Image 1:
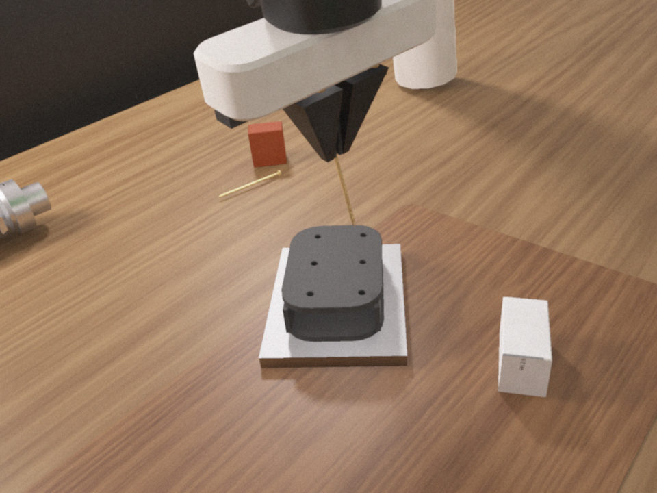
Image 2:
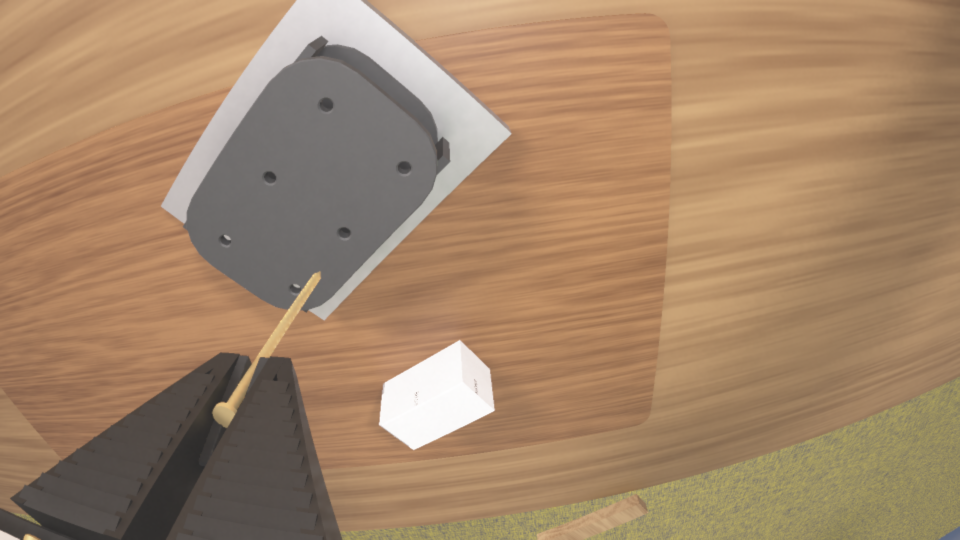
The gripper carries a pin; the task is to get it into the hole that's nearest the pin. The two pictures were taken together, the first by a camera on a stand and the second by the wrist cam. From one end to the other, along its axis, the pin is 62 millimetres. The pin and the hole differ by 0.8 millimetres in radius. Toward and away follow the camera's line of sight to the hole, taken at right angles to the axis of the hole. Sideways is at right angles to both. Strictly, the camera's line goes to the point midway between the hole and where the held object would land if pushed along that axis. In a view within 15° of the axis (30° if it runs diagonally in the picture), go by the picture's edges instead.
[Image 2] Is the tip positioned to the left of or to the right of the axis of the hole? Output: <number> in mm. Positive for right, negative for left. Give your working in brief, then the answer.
Tip at [320, 272], hole at [344, 233]
Gap along the axis ≈ 25.1 mm
Pushed straight in, it lands at [335, 226]
Its miss has a component of 10.4 px left
Scale that way ≈ 3.17 px/mm
Offset = 10.4 / 3.17 = 3.3 mm
Answer: -3.3
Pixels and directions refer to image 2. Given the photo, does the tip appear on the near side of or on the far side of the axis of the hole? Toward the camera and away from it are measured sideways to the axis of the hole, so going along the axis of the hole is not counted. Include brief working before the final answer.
Image 2: tip at [320, 272], hole at [344, 233]
Image 1: tip at [354, 226], hole at [362, 261]
Let g be the gap along the axis, d the offset away from image 2's camera, and s the offset to the right in image 2
s ≈ -3.3 mm
In image 2 it looks 11.8 mm out along the axis: 0.52 g + 0.85 d + 0.02 s = 11.8
In image 1 it looks 20.5 mm out along the axis: 0.81 g - 0.56 d + 0.18 s = 20.5
Solving: g = 25.1 mm, d = -1.4 mm
Answer: Near side
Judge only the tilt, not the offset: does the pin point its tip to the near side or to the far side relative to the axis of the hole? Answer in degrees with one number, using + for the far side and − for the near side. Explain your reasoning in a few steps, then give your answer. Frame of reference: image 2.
If it were straight, the pin would be seen about 36° from end-on
It's seen about 29° from end-on
Its tail end leans 36 - 29 = 7° to the near side, so its tip points to the far side
Answer: +7
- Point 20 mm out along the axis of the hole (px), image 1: [361, 233]
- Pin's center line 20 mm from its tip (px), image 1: [346, 195]
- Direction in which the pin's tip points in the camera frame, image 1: [0.25, 0.85, 0.47]
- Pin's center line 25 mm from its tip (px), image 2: [290, 316]
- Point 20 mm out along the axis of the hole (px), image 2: [333, 269]
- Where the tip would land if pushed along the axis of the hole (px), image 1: [356, 261]
